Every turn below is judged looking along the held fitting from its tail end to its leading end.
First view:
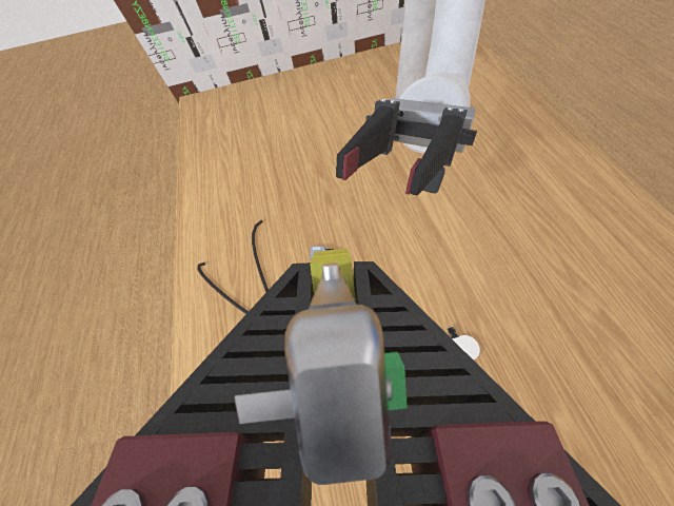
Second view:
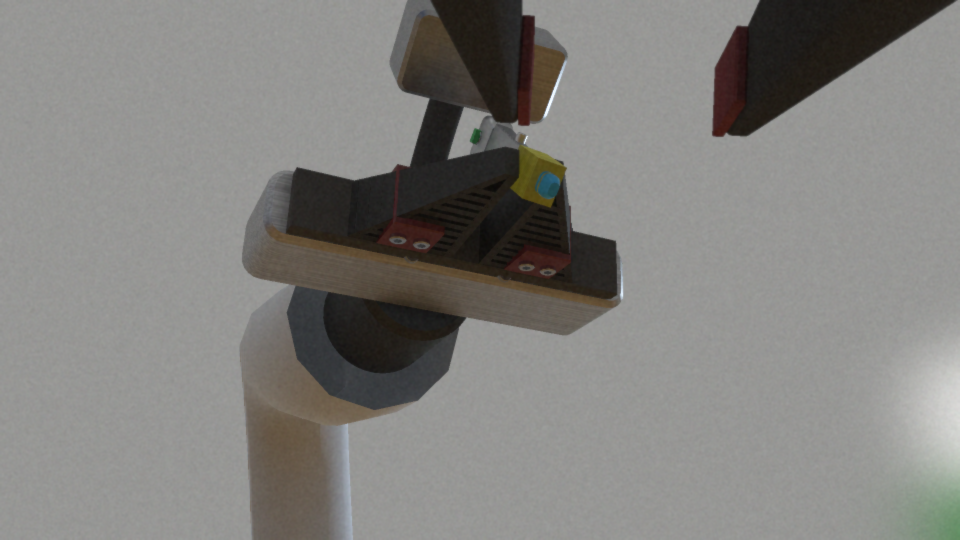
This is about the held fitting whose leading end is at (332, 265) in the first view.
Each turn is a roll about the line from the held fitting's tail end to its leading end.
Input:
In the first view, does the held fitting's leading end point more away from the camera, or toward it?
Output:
away
